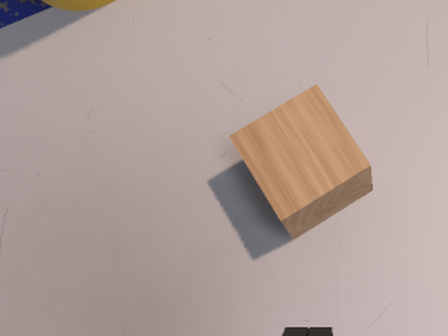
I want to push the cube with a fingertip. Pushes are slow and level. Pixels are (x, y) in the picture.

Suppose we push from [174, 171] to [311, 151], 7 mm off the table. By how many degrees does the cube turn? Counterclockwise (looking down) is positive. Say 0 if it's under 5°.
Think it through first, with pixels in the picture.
In the picture, it goes mostly right.
The center of mass is at [304, 164]. Projected to the push's height, it's at [307, 172].
The push's line passes above the center of mass.
Pushing right, above the center of mass, turns it clockwise.
Answer: -27
